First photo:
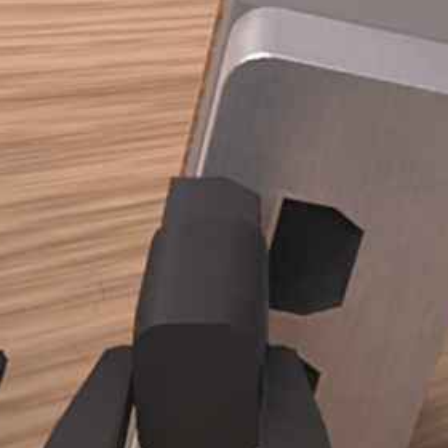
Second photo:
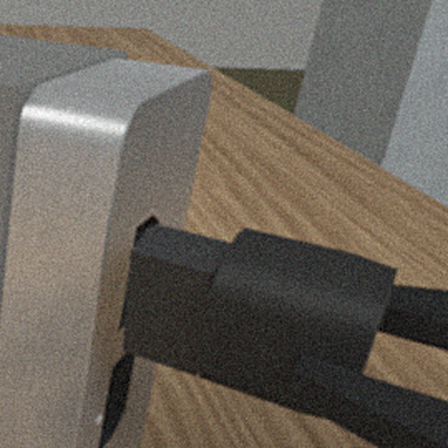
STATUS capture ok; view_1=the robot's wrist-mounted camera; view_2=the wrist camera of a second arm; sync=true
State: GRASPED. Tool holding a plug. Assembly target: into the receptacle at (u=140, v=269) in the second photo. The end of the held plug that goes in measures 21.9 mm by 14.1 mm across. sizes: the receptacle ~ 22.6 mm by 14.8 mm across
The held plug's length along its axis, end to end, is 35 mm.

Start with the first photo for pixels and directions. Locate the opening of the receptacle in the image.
[310, 260]

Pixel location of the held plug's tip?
[217, 234]

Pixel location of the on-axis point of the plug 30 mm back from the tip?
[200, 367]

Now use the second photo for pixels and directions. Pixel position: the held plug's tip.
[142, 280]

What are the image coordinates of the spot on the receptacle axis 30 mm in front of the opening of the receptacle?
[305, 315]

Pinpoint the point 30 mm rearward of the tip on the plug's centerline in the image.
[331, 336]

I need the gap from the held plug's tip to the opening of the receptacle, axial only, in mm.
6 mm

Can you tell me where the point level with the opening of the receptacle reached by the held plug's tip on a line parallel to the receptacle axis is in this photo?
[111, 271]

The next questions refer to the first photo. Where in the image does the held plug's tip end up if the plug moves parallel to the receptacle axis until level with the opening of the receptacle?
[220, 213]

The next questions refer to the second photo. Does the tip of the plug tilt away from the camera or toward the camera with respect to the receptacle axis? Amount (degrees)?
0°

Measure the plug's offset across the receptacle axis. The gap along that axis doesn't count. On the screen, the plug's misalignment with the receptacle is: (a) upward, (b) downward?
(b) downward

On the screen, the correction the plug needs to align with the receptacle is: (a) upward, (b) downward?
(a) upward

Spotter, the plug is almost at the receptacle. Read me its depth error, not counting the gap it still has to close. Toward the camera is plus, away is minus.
+18 mm

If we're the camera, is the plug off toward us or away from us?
toward us

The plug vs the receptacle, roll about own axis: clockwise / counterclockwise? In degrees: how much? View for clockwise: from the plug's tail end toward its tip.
counterclockwise, 14°
